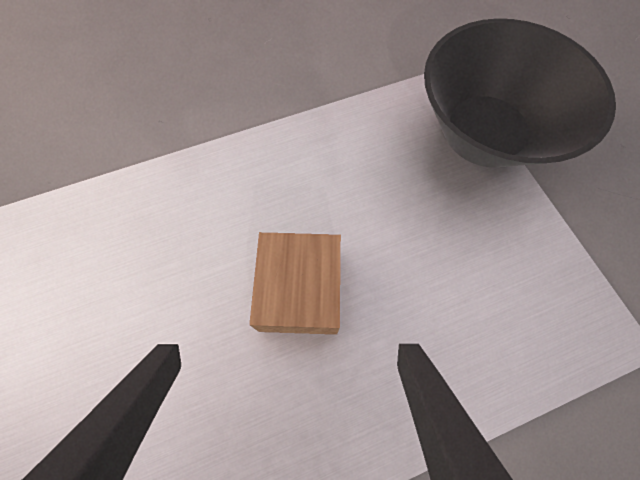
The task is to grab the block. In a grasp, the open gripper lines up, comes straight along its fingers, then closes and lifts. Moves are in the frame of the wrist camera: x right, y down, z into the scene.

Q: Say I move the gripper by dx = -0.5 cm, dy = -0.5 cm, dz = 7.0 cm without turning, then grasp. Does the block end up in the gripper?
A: Yes.

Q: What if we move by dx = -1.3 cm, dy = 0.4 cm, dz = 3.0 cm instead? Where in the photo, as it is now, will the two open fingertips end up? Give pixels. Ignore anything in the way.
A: (176, 341) and (348, 341)

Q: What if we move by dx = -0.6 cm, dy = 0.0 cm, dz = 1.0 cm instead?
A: (175, 345) and (375, 345)

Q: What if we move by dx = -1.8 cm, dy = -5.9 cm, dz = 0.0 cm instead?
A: (124, 171) and (342, 171)

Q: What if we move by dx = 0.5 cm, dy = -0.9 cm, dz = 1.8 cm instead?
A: (213, 314) and (401, 314)
